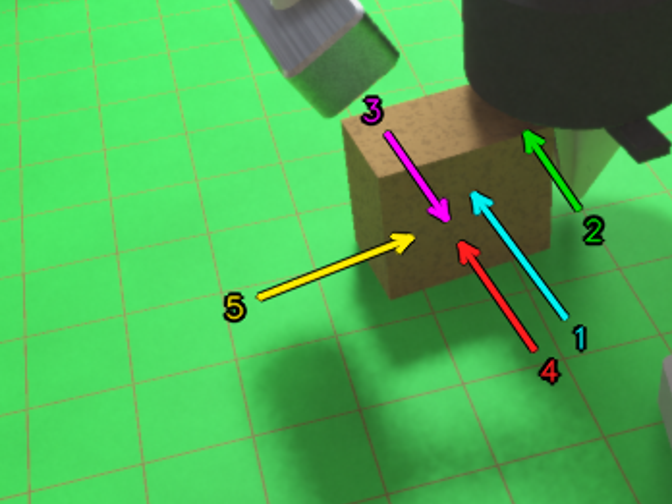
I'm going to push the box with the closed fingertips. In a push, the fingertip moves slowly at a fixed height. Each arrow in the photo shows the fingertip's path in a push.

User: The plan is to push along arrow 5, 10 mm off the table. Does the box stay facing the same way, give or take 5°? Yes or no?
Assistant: Yes
